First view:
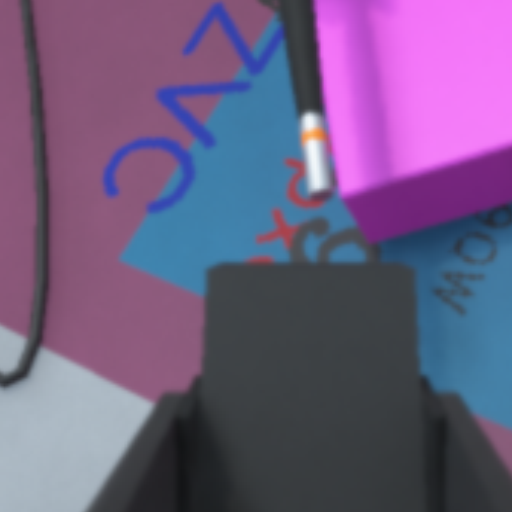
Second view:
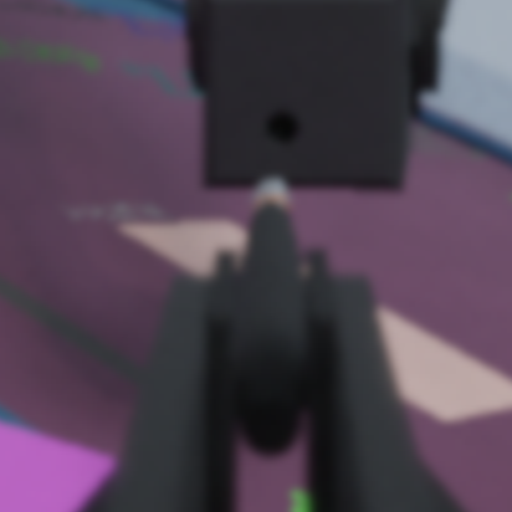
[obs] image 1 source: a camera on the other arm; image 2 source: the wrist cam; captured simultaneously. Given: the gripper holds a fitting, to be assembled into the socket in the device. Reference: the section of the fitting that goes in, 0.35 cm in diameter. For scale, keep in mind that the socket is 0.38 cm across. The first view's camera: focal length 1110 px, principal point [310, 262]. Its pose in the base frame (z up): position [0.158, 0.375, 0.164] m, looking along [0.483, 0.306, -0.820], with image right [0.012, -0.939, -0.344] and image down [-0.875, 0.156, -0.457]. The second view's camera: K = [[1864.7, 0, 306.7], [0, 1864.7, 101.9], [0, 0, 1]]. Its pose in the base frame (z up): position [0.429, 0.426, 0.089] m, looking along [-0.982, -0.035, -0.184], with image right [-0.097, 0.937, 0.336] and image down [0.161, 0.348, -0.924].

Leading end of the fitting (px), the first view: [321, 195]
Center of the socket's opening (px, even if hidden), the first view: [328, 316]
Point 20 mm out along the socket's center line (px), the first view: [327, 179]
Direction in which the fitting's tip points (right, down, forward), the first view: [0.10, 0.88, -0.46]
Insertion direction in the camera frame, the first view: [0.00, 0.89, -0.45]
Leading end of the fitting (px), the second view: [271, 196]
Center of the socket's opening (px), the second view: [282, 128]
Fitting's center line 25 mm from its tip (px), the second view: [271, 246]
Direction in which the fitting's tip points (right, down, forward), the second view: [-0.02, -0.13, 0.99]
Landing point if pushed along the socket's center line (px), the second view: [289, 165]
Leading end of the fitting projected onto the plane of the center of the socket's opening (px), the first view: [321, 329]

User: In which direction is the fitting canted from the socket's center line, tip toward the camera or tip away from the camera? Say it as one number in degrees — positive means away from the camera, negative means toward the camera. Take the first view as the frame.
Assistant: 0

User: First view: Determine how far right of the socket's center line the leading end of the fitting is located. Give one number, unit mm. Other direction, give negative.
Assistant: -0.8

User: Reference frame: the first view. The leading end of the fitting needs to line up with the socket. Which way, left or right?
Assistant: Right

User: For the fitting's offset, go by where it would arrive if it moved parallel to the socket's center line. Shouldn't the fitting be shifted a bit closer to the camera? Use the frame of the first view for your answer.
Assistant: Yes

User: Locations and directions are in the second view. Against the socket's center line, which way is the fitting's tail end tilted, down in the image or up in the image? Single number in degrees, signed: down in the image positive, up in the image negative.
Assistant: 0

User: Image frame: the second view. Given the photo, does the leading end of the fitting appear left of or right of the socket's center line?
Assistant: Right

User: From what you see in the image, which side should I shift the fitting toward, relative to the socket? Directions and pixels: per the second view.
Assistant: The left
